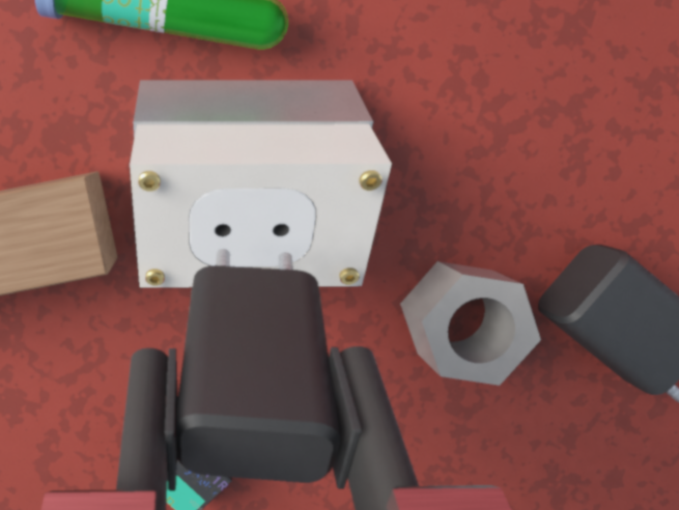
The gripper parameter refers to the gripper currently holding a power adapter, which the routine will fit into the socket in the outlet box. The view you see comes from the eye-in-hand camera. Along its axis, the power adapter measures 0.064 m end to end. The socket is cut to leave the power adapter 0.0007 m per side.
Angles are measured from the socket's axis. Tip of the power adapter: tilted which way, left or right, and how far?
5.2° to the right

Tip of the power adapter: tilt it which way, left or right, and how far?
5.2° to the left

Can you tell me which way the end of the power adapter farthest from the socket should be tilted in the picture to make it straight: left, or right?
Right
